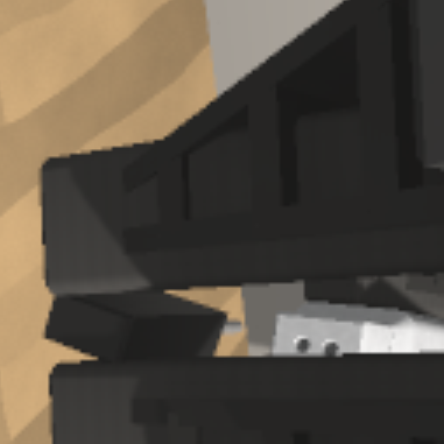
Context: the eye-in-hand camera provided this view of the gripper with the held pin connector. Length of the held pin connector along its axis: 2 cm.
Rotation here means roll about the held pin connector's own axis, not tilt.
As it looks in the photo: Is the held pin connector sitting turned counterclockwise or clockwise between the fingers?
clockwise

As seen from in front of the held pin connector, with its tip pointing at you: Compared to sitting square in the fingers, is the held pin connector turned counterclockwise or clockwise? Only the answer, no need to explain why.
counterclockwise

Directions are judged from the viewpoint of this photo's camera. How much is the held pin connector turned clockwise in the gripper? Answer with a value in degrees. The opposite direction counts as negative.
21
